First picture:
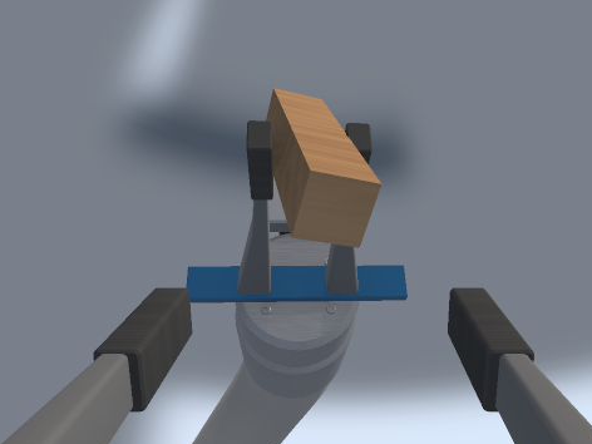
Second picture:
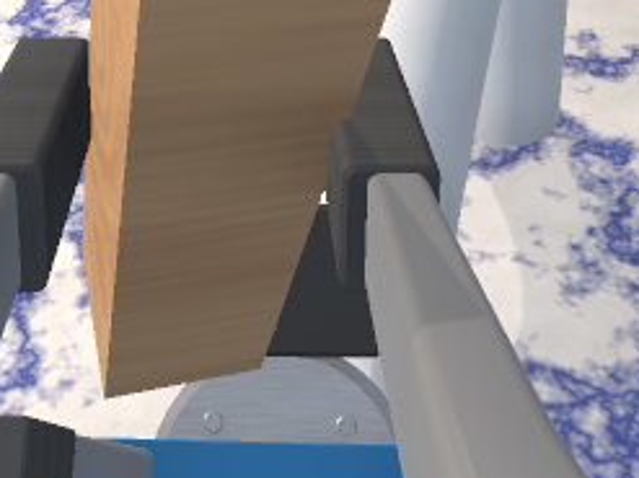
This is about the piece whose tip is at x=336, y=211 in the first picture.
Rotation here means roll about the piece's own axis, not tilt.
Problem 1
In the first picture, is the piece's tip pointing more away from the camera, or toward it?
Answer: Toward
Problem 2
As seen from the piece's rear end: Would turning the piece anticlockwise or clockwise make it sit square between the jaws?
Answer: Clockwise
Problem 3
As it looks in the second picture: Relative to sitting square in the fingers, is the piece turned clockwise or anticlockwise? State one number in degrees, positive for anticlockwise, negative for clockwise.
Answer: 13
